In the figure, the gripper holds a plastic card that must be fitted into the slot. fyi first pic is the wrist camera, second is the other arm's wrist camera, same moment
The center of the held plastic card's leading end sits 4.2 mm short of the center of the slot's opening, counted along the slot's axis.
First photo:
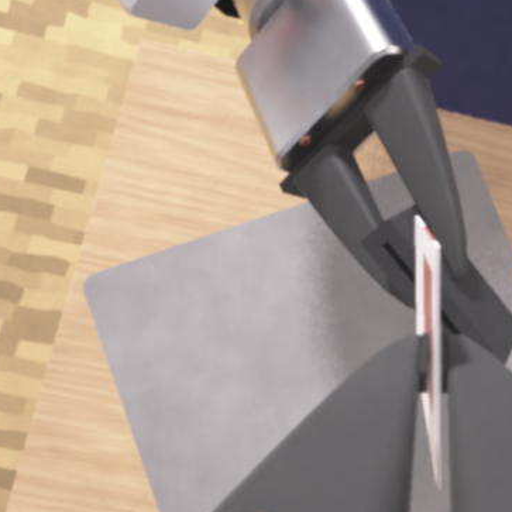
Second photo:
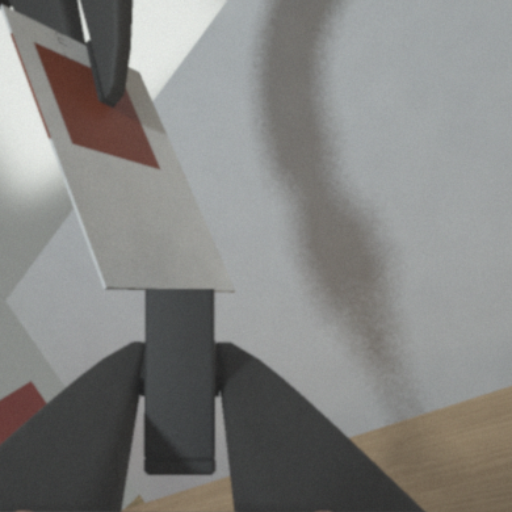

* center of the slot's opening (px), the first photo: (432, 304)
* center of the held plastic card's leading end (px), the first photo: (417, 291)
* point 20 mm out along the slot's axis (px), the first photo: (414, 323)
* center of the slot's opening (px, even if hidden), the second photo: (181, 310)
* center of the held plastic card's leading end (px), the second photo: (179, 290)
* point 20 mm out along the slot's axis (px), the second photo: (181, 239)
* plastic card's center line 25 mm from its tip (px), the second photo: (147, 211)
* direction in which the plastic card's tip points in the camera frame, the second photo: [0.36, 0.89, -0.26]
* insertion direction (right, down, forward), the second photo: [0.00, 0.99, -0.13]
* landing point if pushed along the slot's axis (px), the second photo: (179, 306)
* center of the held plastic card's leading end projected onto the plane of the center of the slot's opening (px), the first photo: (421, 288)
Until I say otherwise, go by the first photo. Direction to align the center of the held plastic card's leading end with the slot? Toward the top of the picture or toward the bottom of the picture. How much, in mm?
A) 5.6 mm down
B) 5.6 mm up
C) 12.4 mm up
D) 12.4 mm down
A
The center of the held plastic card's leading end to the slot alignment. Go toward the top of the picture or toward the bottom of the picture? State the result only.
down
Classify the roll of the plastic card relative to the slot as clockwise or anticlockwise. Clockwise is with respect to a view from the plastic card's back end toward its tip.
clockwise
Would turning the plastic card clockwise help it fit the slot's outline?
No.
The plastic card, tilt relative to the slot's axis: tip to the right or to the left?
left
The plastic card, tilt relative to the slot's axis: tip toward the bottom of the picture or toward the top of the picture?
down
